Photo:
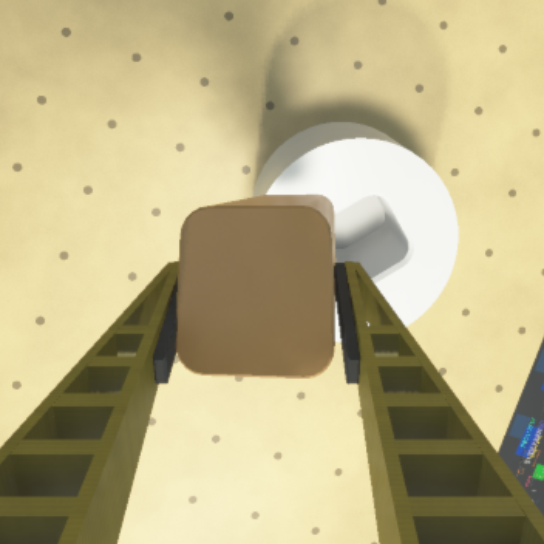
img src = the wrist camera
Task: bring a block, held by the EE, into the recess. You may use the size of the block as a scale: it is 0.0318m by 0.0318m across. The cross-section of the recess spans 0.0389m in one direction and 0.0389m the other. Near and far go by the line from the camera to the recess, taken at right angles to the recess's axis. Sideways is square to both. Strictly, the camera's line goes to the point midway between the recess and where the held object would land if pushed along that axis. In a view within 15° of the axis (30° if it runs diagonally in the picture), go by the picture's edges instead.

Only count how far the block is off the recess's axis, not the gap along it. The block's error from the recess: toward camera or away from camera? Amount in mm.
Toward camera, 40.2 mm.
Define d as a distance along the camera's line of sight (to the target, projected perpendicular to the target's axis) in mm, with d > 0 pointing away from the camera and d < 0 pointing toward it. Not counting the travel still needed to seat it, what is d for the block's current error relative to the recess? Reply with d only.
-40.2
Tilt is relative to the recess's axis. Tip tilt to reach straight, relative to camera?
21° toward the camera.
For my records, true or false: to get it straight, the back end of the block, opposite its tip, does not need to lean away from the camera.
False
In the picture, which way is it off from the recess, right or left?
left
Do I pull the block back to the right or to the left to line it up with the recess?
right
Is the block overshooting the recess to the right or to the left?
left
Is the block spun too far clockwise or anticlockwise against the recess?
clockwise
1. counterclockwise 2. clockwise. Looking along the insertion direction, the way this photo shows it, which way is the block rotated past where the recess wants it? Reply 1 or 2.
2
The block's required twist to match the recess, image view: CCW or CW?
CCW
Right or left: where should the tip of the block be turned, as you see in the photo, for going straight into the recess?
left
